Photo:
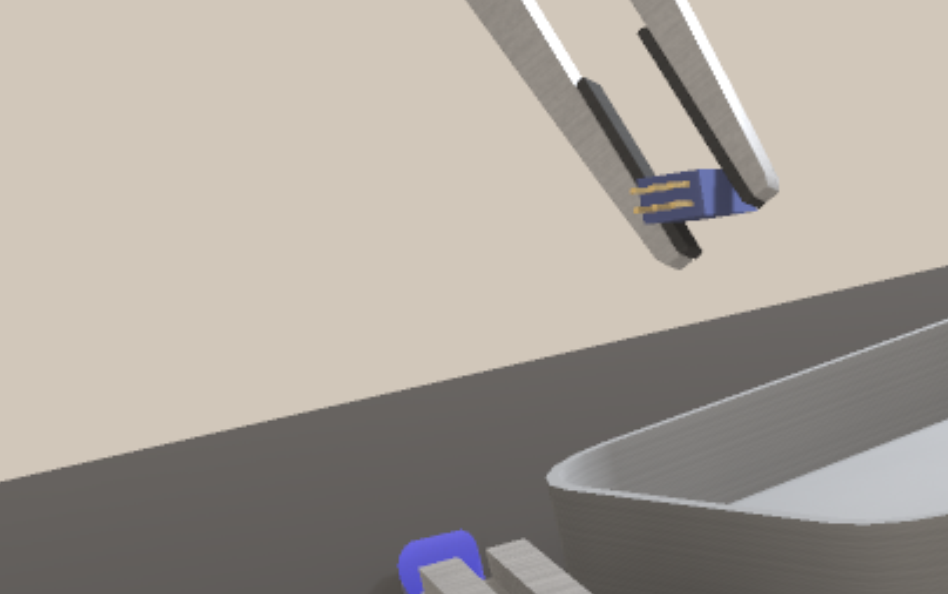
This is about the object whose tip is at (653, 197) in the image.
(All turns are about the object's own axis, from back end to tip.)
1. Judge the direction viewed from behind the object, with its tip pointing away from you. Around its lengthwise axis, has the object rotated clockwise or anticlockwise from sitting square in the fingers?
anticlockwise
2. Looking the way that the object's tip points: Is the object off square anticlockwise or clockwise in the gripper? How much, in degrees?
anticlockwise, 28.4°
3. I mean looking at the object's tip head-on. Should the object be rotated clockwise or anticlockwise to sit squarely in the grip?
anticlockwise
